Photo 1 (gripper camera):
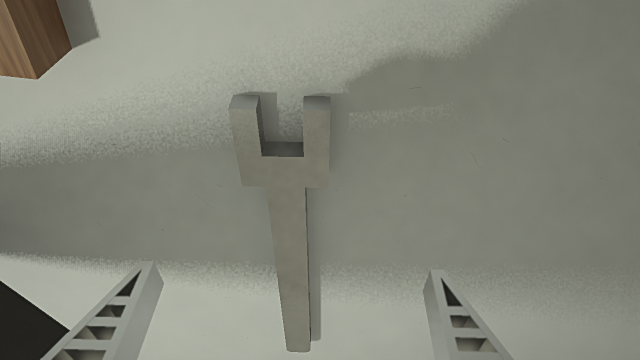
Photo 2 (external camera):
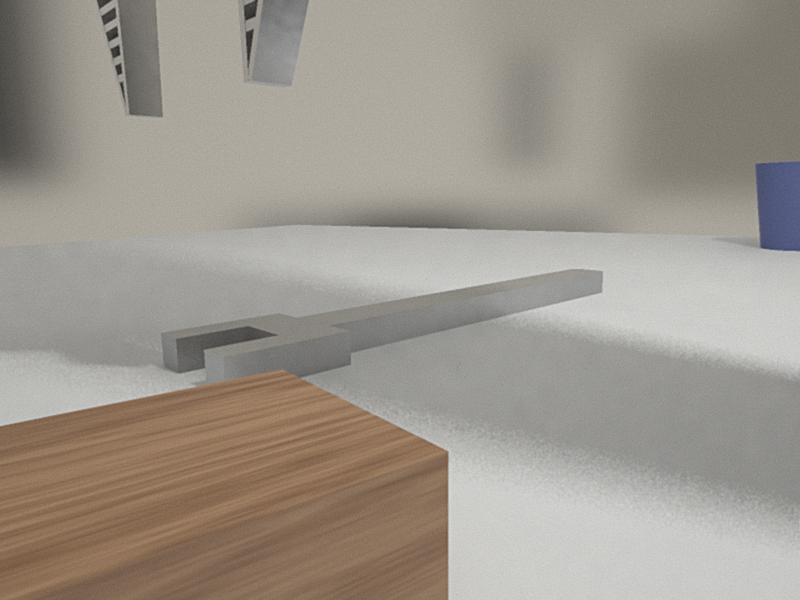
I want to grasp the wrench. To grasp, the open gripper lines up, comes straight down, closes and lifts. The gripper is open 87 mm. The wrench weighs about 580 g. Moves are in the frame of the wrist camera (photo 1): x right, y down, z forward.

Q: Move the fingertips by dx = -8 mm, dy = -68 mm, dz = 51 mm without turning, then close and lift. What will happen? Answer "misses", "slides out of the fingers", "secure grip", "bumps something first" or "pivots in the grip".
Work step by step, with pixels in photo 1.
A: Open fingertips: (188, 97) and (378, 102)
Their height above the table: 6 mm
Way in: clear.
The fingers overlap it by 6 mm from their tips.
Width at the pads: 45 mm
Once gripped, the pads press on it head-on.
Weight: about 580 g
Center of mass: (291, 252), 113 mm horizontally from the middle of where it's gripped
That's more twist than the pads can resist.
Answer: pivots in the grip

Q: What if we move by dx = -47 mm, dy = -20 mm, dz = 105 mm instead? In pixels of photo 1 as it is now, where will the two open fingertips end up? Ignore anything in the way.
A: (152, 197) and (298, 200)

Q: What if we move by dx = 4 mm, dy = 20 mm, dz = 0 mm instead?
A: (170, 332) and (437, 341)
